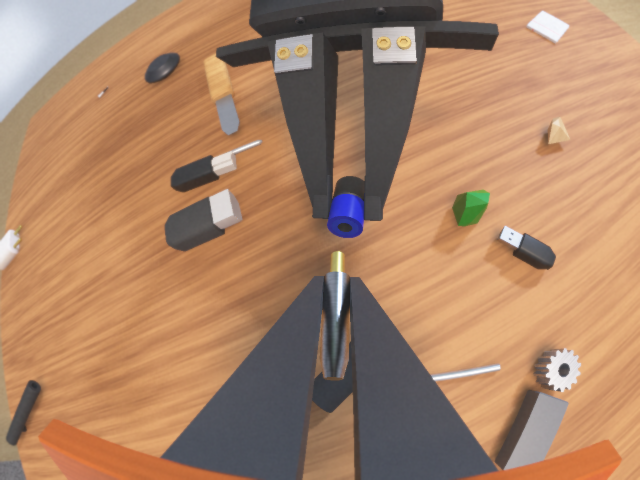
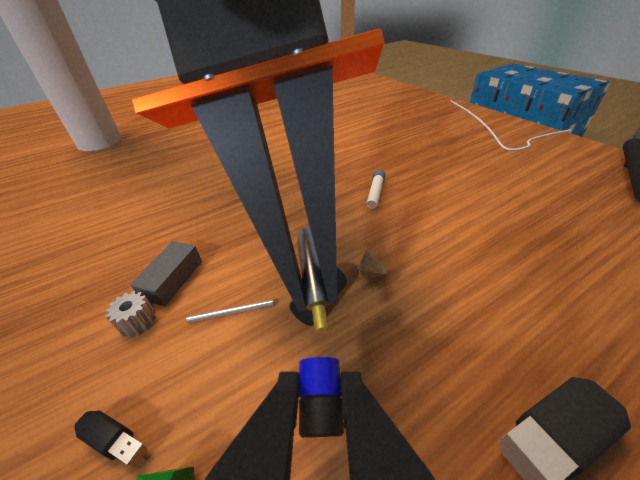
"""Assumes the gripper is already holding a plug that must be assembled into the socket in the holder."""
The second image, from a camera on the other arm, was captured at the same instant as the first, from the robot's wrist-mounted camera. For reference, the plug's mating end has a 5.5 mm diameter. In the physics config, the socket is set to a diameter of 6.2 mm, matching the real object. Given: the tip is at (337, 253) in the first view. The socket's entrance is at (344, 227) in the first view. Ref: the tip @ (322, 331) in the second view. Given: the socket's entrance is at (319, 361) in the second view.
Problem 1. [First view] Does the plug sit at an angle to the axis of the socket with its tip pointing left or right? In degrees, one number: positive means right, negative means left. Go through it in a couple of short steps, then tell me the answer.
Tip at (337, 253)
30 mm back along its center line: (335, 324)
If it were straight, that would be at (324, 323)
The difference has a component of 11.0 px right
At about 2.81 px/mm, that's 11.0 / 2.81 = 3.9 mm
Its tail end leans asin(3.9 / 30) = 7° that way, so its tip points left
Final answer: -7
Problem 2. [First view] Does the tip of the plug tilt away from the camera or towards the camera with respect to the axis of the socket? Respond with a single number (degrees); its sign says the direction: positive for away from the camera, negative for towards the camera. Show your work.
Tip at (337, 253)
30 mm back along its center line: (335, 324)
If it were straight, that would be at (324, 323)
The difference has a component of 0.3 px towards the camera
At about 0.94 px/mm, that's 0.3 / 0.94 = 0.3 mm
Its tail end leans asin(0.3 / 30) = 1° that way, so its tip points away from the camera
Final answer: +1
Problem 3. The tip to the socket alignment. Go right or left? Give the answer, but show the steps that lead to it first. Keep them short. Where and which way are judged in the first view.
Tip at (337, 253), socket at (344, 227)
Gap along the axis ≈ 11.6 mm
Pushed straight in, it lands at (341, 230)
Its miss has a component of 2.5 px left
Scale that way ≈ 2.4 px/mm
Offset = 2.5 / 2.4 = 1.0 mm
Final answer: Right
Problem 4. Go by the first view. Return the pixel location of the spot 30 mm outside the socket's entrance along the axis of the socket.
(333, 292)
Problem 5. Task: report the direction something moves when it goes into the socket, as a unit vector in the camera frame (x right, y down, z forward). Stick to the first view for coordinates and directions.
[0.18, -0.81, 0.56]
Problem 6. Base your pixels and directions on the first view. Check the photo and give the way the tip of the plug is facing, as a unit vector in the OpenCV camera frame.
[0.05, -0.82, 0.57]
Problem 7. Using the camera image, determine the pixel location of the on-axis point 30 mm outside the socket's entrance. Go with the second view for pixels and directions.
(316, 287)
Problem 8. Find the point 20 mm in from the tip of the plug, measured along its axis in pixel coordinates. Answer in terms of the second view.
(314, 286)
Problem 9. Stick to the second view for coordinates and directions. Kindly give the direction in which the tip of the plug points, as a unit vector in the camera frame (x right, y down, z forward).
[0.16, 0.82, -0.55]
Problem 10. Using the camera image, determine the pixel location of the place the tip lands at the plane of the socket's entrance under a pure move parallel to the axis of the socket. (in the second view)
(323, 362)
